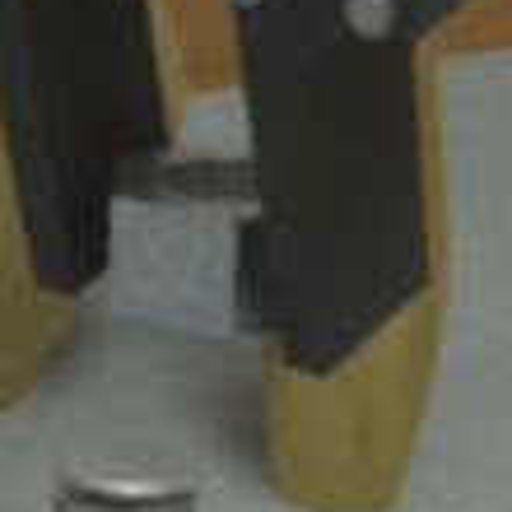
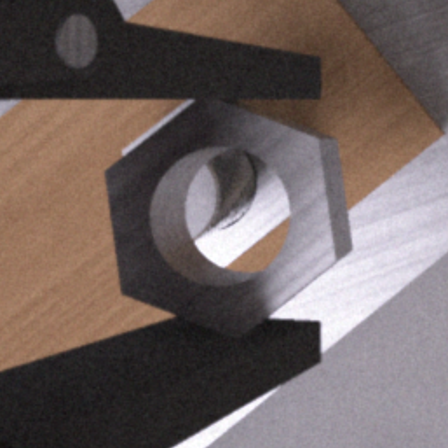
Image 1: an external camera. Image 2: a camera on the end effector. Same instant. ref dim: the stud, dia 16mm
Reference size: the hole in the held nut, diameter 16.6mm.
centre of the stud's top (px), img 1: [128, 462]
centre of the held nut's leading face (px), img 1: [227, 298]
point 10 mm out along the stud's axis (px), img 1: [136, 374]
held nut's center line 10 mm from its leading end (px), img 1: [230, 210]
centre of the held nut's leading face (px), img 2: [248, 208]
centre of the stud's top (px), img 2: [164, 196]
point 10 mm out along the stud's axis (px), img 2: [144, 202]
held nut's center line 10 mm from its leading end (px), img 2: [228, 214]
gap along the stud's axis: 15.7 mm
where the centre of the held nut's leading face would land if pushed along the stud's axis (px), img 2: [270, 198]
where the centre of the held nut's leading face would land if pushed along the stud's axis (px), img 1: [214, 434]
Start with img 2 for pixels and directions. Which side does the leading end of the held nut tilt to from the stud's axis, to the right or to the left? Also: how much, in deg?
right, 3°
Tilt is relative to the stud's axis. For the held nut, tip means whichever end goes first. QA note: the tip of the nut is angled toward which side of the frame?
Right
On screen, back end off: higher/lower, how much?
Higher, 2°
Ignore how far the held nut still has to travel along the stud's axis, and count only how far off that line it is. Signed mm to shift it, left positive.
14.9 mm
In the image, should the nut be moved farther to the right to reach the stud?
No
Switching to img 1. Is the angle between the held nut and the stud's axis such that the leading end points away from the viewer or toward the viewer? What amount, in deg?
away, 1°
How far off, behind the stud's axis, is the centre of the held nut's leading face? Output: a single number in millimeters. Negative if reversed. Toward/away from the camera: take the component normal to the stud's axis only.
11.8
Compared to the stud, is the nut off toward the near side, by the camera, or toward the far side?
Toward the far side, 11.8 mm.
